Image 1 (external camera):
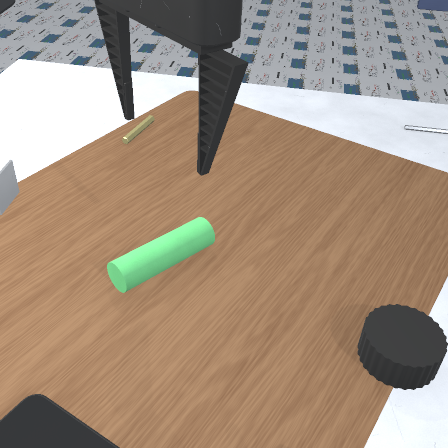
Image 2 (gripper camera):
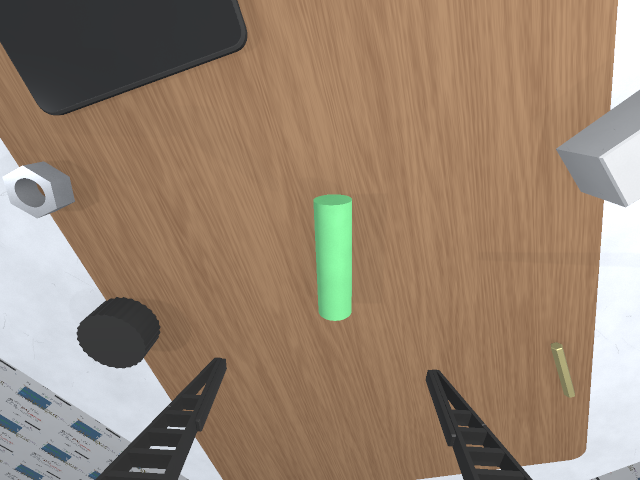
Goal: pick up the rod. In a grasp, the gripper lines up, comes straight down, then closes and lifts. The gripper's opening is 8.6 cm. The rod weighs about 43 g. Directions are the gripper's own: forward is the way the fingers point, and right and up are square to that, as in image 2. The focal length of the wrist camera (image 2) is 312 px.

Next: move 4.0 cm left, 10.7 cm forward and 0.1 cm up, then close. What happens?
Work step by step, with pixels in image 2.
Open fingertips: (218, 250) and (333, 256)
Their height above the table: 0.9 cm
Way in: a finger hits the rod at (334, 270).
Answer: A finger hits the rod on the way in.

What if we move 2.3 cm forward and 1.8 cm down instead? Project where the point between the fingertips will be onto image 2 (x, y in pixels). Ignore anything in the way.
(325, 359)

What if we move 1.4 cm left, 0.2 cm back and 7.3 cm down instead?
(292, 475)

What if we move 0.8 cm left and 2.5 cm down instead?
(306, 408)

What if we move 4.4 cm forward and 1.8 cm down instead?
(325, 333)

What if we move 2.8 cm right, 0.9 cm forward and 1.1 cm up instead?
(390, 338)

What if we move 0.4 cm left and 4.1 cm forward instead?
(320, 310)

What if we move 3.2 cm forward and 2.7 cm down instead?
(324, 360)

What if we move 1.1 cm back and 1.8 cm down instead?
(323, 421)
